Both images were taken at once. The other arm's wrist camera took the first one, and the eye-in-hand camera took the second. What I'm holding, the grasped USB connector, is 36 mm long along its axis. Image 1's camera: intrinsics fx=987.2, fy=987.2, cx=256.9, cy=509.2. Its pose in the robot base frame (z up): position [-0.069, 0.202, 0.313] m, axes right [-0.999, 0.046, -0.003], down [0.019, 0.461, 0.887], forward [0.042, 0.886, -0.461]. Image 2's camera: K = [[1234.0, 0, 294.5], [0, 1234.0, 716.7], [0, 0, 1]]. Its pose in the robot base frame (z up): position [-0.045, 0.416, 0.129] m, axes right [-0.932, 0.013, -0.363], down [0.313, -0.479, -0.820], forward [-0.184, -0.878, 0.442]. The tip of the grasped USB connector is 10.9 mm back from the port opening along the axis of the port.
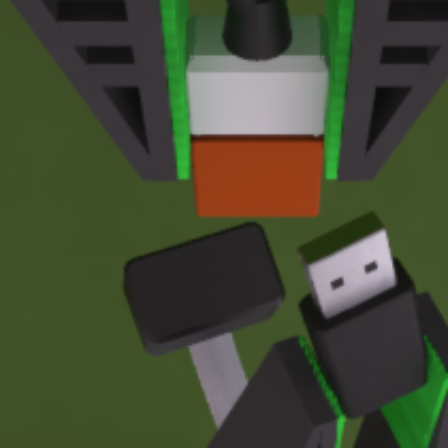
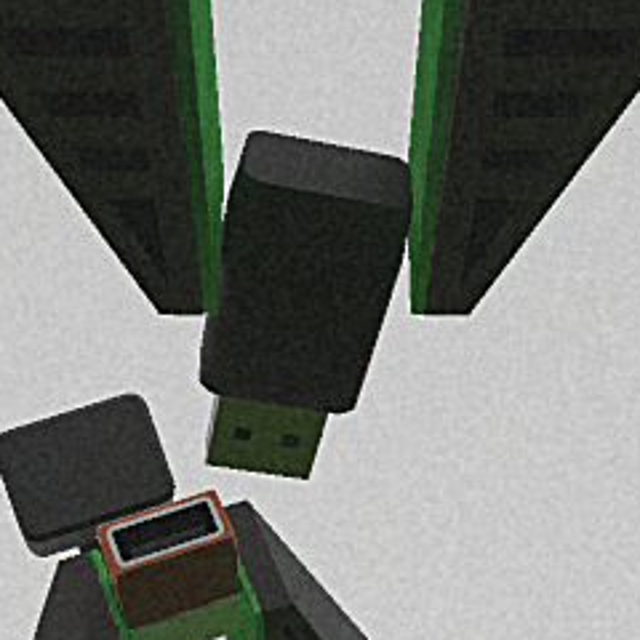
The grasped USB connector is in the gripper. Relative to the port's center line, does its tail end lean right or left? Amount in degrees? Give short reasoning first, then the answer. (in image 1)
Tip at (340, 237)
30 mm back along its center line: (374, 363)
If it were straight, that would be at (326, 356)
The difference has a component of 47.3 px right
At about 6.03 px/mm, that's 47.3 / 6.03 = 7.8 mm
Its tail end leans asin(7.8 / 30) = 15° that way, so its tip points left
Final answer: 15° right
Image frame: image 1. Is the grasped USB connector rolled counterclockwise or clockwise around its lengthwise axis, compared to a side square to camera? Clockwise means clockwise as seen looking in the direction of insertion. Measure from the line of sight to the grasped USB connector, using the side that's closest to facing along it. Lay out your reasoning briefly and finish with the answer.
Across its tip, its midline runs from (301, 257) to (379, 218)
Square to the camera, that would run from (299, 250) to (382, 225)
So it's rolled about 13° clockwise
Final answer: clockwise
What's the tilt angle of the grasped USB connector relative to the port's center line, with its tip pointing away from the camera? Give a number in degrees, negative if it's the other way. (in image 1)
3
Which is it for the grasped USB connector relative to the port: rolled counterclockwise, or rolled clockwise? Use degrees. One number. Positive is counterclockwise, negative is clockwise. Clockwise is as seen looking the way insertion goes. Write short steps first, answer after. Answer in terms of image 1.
Across its tip, its midline runs from (301, 257) to (379, 218)
Matched to the port, that would run from (298, 245) to (383, 230)
So it's rolled about 22° clockwise
Final answer: -22
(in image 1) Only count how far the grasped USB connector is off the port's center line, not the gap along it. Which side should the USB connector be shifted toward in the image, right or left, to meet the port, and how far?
Left, 11.4 mm
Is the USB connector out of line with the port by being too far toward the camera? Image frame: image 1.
No
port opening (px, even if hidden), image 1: (257, 193)
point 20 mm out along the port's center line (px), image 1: (257, 288)
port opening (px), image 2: (165, 531)
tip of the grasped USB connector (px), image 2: (257, 460)
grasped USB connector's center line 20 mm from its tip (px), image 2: (292, 317)
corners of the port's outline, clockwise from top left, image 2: (110, 531), (206, 500), (219, 531), (122, 563)
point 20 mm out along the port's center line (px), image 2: (145, 428)
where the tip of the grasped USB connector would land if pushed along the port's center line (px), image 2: (260, 514)
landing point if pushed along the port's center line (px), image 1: (347, 182)
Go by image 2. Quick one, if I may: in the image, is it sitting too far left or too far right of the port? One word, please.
right
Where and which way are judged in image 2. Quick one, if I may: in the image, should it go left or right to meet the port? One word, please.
left
